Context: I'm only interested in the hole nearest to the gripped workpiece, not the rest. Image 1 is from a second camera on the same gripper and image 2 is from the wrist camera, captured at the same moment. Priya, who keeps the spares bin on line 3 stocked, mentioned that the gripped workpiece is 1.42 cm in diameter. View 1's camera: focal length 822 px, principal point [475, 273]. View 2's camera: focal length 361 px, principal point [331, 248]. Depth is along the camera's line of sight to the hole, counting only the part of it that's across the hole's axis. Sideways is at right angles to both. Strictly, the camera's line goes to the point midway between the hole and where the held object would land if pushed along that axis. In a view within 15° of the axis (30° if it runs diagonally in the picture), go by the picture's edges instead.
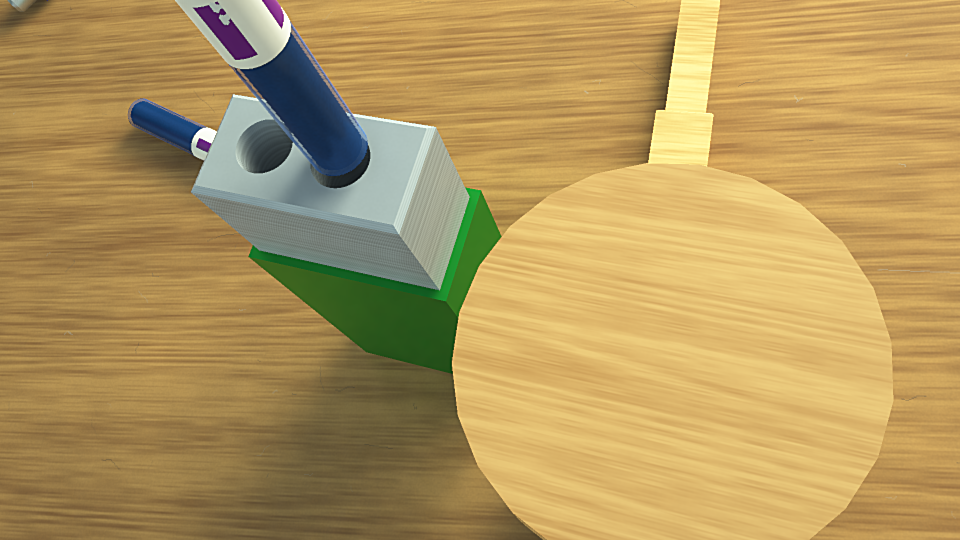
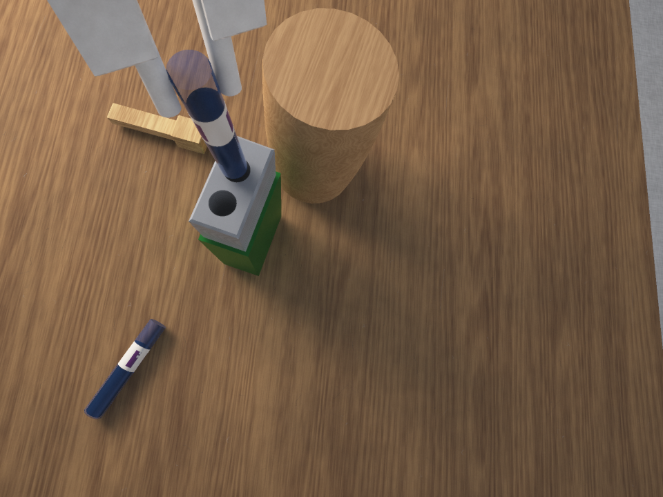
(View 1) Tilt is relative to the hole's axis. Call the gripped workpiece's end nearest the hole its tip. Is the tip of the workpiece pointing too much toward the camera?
Yes

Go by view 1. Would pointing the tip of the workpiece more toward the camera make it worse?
Yes

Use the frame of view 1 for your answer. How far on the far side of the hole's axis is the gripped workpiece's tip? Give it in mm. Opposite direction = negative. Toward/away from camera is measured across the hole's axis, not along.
0.6

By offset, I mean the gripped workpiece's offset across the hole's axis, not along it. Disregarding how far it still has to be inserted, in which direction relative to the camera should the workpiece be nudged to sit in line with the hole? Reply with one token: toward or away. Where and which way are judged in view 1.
toward

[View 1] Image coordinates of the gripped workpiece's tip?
[340, 151]

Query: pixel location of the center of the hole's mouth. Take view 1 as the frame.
[340, 159]

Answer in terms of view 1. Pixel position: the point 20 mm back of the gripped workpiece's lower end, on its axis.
[303, 101]

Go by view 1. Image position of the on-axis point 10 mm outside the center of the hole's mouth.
[324, 138]

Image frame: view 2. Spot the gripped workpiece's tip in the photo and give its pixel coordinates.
[234, 167]

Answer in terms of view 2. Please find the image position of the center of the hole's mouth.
[236, 169]

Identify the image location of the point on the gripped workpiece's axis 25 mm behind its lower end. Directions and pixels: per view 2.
[224, 147]

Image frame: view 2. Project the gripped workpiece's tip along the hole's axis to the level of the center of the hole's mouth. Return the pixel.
[234, 168]

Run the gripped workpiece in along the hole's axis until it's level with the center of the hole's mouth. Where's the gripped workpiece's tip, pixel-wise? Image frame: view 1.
[343, 154]
